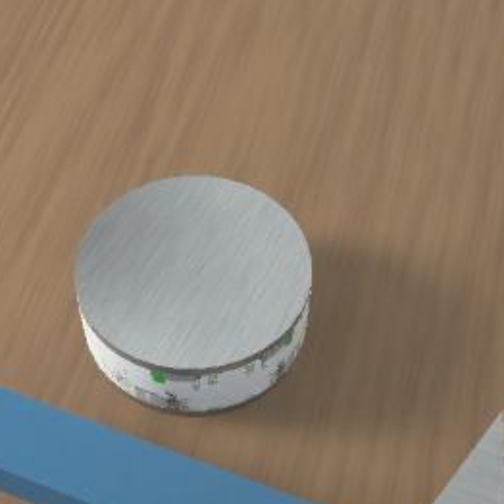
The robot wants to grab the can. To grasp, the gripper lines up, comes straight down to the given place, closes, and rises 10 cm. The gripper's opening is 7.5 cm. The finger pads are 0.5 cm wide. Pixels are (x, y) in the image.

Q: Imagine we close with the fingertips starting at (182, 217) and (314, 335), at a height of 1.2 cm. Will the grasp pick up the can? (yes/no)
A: no
